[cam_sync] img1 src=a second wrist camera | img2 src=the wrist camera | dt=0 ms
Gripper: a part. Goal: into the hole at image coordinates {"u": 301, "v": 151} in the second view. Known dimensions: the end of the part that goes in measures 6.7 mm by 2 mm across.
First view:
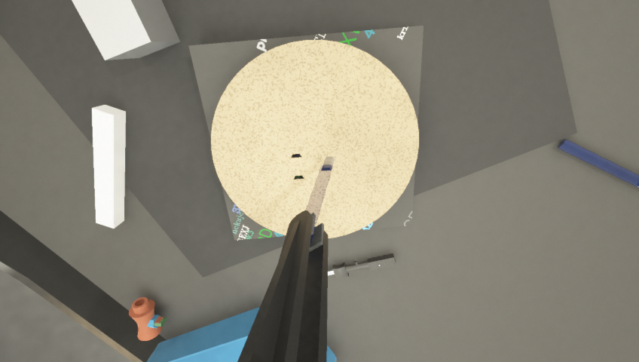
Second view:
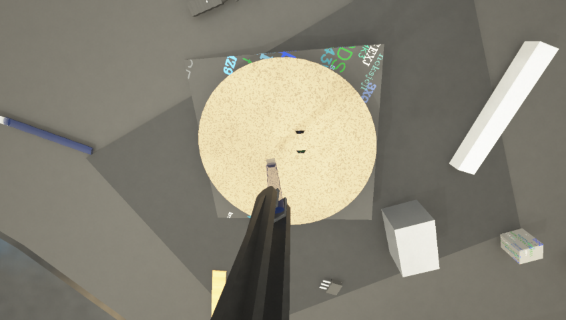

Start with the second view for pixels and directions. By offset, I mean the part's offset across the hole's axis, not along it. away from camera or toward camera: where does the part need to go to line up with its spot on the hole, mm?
toward camera, 8.4 mm
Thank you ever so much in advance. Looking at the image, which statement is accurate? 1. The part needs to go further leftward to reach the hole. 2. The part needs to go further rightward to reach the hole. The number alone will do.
2
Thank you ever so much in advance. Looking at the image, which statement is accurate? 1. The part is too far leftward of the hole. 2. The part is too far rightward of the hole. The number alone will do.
1
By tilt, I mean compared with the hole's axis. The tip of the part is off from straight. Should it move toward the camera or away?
toward
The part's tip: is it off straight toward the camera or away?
Away, by 10°.
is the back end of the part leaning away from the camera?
no
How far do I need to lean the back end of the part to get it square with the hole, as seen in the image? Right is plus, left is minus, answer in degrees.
-9°
